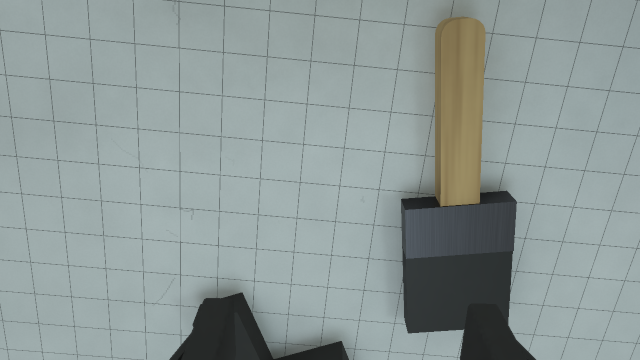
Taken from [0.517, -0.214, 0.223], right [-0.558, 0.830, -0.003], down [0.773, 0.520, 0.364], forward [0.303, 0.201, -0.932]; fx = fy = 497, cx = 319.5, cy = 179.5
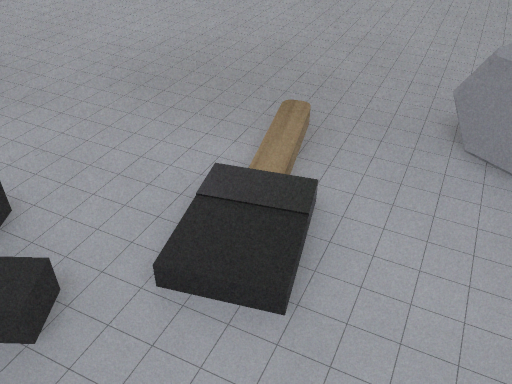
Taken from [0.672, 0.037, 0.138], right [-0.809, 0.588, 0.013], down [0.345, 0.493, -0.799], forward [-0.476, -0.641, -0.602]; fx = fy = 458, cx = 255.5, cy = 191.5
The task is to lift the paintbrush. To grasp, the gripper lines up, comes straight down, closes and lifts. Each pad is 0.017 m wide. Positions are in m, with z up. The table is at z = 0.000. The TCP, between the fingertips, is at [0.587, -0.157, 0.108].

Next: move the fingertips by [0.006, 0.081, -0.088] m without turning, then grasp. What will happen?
The fingers miss it, and close on air.

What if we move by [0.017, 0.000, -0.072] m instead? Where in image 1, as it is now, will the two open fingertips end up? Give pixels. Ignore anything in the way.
[242, 246] and [392, 249]

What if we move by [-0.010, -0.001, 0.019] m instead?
[240, 348] and [508, 353]

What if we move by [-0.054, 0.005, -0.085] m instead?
[345, 108] and [501, 112]

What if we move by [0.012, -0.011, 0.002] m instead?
[177, 343] and [406, 348]
